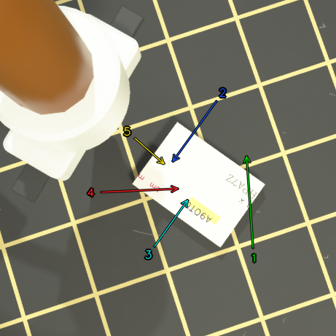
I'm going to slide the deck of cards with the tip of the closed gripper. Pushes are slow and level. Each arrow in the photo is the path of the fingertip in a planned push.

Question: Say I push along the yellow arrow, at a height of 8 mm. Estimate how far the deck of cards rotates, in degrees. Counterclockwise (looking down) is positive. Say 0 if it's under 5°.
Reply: 0
